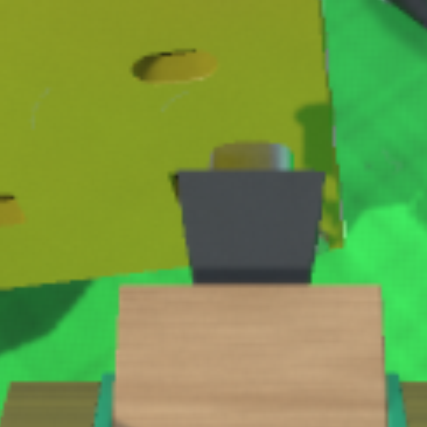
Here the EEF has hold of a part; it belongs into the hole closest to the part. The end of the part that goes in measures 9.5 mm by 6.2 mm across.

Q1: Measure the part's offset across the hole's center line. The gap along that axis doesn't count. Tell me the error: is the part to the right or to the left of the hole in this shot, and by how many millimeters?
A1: To the right, 7.9 millimeters
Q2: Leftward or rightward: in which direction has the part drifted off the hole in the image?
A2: Rightward
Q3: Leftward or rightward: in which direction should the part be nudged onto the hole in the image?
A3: Leftward
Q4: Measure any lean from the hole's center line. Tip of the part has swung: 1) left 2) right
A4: 2
